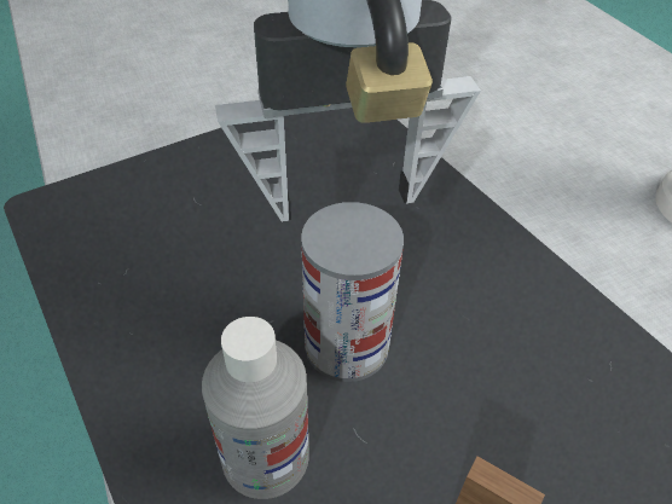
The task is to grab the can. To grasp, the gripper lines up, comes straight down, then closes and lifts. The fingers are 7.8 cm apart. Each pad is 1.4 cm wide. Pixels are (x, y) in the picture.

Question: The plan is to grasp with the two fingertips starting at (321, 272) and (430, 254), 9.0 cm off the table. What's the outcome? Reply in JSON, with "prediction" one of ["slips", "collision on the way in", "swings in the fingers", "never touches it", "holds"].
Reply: {"prediction": "collision on the way in"}
